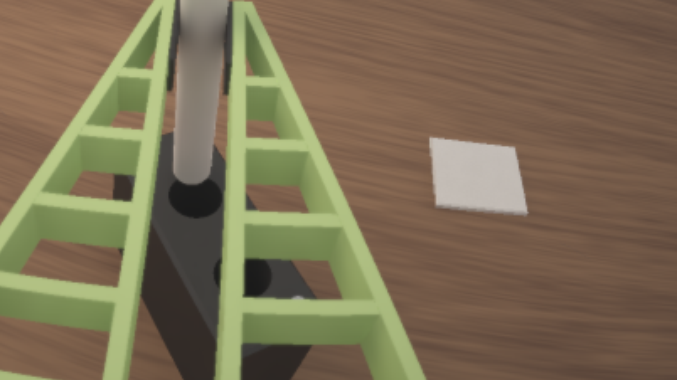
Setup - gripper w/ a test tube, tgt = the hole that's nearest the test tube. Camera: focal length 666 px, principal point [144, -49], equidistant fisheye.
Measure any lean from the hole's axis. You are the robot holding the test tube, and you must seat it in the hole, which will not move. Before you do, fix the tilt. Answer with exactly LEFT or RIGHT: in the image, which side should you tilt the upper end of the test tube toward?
RIGHT
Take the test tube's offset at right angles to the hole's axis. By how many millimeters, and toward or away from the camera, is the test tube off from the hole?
7.3 mm away from the camera.
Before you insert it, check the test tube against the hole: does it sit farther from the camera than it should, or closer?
Farther
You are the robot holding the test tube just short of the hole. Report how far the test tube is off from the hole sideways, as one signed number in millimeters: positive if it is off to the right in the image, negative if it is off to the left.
-1.9 mm
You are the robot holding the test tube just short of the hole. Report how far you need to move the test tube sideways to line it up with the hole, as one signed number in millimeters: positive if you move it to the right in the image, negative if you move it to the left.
+1.9 mm
